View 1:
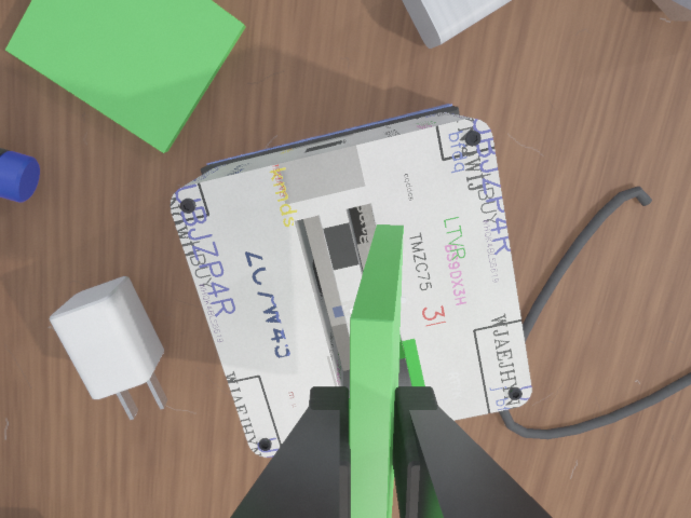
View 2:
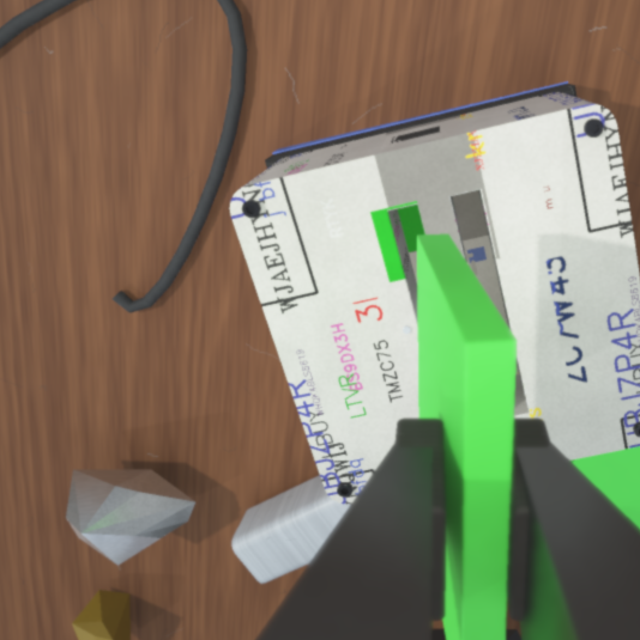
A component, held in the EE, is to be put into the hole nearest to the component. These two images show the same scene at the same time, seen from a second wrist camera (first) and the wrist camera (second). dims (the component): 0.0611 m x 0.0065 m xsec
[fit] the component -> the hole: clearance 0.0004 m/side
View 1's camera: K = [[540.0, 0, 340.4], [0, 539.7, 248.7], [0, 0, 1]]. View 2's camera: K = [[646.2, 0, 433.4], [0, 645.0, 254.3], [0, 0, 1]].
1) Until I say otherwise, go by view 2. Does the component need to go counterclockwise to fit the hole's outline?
Yes

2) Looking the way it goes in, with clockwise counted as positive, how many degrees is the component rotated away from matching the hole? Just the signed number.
+13

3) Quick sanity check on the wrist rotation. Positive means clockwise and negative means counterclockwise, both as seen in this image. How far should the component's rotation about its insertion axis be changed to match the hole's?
-13°

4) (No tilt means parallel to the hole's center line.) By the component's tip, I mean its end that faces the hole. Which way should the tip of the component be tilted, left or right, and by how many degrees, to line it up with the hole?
Right, 8 degrees

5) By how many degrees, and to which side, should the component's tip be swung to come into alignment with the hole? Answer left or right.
8 degrees, right

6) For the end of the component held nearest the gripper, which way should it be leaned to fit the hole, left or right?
left
